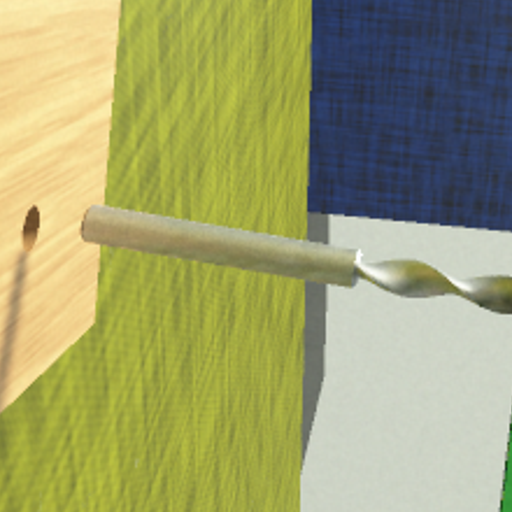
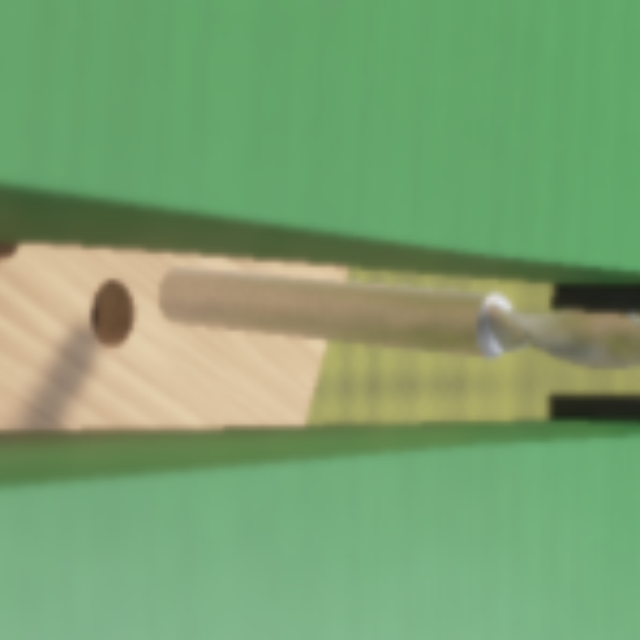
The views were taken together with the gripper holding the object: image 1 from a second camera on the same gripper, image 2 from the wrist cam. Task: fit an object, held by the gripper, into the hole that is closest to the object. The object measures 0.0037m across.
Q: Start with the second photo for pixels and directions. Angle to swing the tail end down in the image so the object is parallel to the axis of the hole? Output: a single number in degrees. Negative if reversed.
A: -3
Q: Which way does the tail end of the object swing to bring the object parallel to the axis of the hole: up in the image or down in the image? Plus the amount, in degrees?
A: up, 3°
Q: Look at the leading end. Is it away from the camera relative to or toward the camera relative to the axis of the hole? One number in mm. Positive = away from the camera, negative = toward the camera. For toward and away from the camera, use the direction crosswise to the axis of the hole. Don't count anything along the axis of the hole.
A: 0.1
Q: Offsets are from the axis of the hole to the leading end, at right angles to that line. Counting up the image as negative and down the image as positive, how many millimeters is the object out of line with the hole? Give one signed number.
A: -1.3 mm
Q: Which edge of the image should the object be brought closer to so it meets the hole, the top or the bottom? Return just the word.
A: bottom
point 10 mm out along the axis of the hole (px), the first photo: (136, 238)
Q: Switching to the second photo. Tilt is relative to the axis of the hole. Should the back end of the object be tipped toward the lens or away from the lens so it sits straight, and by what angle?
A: Away from the lens, 3°
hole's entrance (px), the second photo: (112, 314)
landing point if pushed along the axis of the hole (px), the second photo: (114, 293)
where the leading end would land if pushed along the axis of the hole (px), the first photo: (30, 217)
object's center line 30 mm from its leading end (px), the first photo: (395, 275)
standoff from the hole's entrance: 5.3 mm
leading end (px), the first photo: (86, 222)
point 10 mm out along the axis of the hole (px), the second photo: (226, 316)
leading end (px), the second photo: (173, 294)
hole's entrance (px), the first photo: (31, 228)
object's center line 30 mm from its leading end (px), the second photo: (549, 331)
